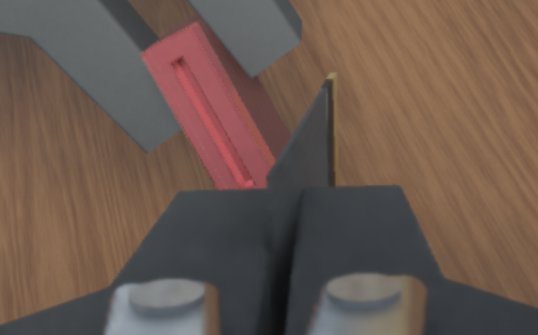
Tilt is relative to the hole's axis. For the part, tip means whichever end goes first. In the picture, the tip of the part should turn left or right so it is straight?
left

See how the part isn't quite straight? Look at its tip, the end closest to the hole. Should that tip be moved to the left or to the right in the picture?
Left

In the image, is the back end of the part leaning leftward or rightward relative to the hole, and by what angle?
Leftward, 3°

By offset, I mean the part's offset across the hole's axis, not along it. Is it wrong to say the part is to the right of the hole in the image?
No

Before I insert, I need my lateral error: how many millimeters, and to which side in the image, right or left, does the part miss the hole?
17.0 mm, right

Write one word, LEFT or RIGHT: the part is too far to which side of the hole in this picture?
RIGHT

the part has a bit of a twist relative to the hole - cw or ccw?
cw

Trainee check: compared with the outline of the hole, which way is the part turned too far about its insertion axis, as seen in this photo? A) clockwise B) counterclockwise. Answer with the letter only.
A

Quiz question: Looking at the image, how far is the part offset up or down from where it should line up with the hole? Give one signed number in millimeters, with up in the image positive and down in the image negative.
+1.8 mm
